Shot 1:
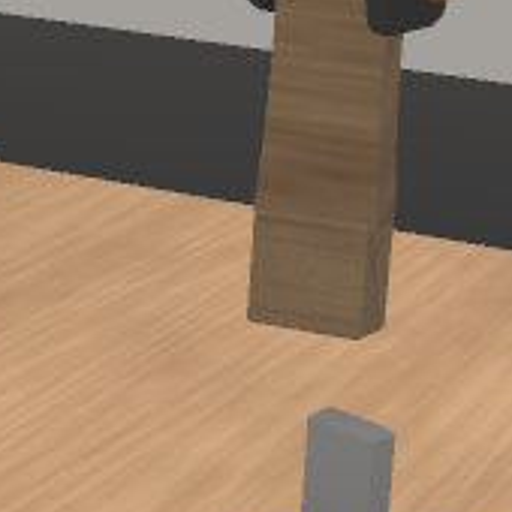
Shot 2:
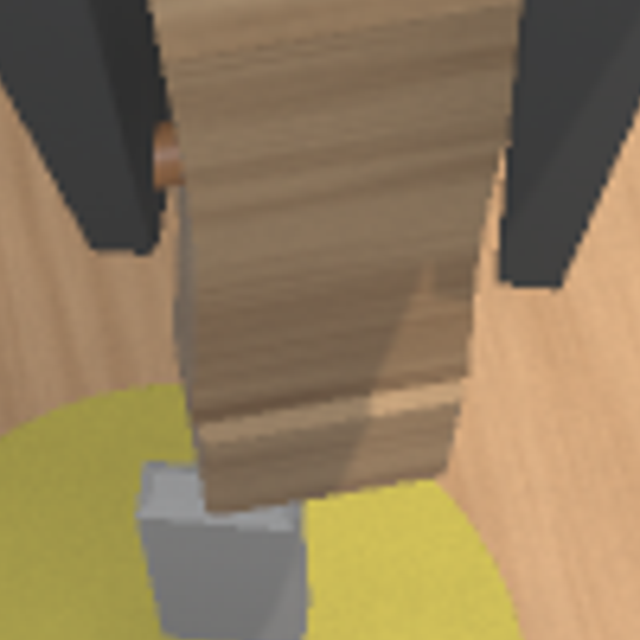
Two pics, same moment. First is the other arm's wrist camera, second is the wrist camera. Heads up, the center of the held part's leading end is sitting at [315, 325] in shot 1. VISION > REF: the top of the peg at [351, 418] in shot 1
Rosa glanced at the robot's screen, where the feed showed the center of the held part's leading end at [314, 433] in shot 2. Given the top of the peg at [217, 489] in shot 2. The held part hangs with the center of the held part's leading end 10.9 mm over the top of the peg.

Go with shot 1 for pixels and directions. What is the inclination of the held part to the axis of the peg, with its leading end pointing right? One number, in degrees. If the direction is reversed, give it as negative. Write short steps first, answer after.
Leading end at [315, 325]
30 mm back along its center line: [333, 96]
If it were straight, that would be at [330, 99]
The difference has a component of 2.4 px right
At about 7.91 px/mm, that's 2.4 / 7.91 = 0.3 mm
Its rear end leans asin(0.3 / 30) = 1° that way, so its leading end points left
=> -1
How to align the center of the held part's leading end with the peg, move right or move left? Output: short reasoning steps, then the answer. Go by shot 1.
Leading end at [315, 325], peg at [351, 418]
Gap along the axis ≈ 10.9 mm
Pushed straight on, it lands at [310, 403]
Its miss has a component of 42.2 px left
Scale that way ≈ 7.61 px/mm
Offset = 42.2 / 7.61 = 5.5 mm
=> Right
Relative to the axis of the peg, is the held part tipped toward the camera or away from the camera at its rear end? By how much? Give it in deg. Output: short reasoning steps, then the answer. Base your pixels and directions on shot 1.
Leading end at [315, 325]
30 mm back along its center line: [333, 96]
If it were straight, that would be at [330, 99]
The difference has a component of 4.6 px away from the camera
At about 1.62 px/mm, that's 4.6 / 1.62 = 2.8 mm
Its rear end leans asin(2.8 / 30) = 5° that way, so its leading end points toward the camera
=> Away, 5 degrees
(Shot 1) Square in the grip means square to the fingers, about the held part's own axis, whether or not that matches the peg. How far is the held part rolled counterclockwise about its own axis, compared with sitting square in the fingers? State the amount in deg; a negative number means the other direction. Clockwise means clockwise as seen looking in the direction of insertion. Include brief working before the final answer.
Across its leading end, its midline runs from [259, 315] to [372, 334]
Square in the fingers, that would run from [270, 312] to [363, 337]
So it's rolled about 17° counterclockwise
=> 17
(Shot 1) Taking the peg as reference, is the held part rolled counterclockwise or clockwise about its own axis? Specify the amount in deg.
Counterclockwise, 17 degrees
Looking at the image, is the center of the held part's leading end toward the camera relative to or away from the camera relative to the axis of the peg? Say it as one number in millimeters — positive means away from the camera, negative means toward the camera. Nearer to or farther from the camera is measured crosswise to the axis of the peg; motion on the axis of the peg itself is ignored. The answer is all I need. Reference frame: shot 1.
4.5
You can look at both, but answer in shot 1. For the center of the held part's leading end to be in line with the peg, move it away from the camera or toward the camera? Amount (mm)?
Toward, 4.5 mm
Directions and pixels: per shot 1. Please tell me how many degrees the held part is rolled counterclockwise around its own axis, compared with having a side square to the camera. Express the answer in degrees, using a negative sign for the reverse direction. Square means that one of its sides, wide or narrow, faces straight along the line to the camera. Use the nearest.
-23
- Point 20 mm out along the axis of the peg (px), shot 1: [362, 271]
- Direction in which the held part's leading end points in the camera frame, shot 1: [-0.07, 0.97, 0.23]
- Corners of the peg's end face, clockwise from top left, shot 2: [155, 469], [283, 481], [280, 510], [151, 497]
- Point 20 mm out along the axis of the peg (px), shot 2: [199, 364]
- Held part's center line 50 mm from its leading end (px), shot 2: [338, 74]
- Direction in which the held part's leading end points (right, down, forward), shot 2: [0.02, 0.35, 0.94]
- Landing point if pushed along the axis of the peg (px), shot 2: [318, 498]
